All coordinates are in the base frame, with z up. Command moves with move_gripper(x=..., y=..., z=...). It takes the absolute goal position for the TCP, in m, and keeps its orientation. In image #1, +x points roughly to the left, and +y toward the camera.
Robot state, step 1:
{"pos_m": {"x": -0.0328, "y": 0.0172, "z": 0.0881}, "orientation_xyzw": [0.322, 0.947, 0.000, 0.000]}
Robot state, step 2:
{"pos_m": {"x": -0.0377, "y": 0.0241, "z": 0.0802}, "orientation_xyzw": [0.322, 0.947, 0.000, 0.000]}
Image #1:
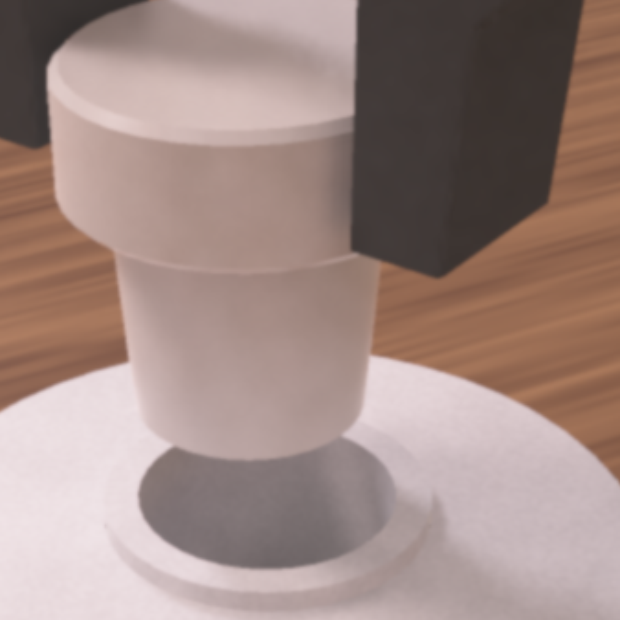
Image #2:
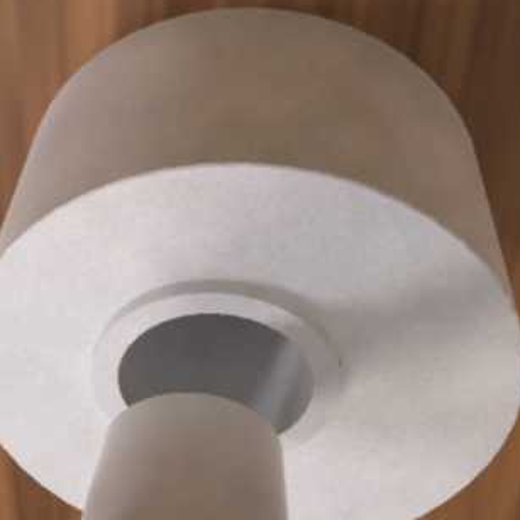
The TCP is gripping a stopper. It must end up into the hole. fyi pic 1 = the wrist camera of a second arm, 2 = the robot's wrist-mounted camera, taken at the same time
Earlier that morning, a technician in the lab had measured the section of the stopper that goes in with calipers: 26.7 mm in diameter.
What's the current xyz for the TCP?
{"x": -0.0377, "y": 0.0241, "z": 0.0802}

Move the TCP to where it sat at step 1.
move_gripper(x=-0.0328, y=0.0172, z=0.0881)

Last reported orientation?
[0.322, 0.947, 0.000, 0.000]

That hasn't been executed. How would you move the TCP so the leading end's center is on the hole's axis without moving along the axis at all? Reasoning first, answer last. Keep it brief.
Now at {"x": -0.0377, "y": 0.0241, "z": 0.0802}
Move by {"x": -0.0017, "y": 0.0017, "z": 0.0000}
x: -0.0377 - 0.0017 = -0.0394
y: 0.0241 + 0.0017 = 0.0258
z: 0.0802 + 0.0000 = 0.0802
So: move_gripper(x=-0.0394, y=0.0258, z=0.0802)
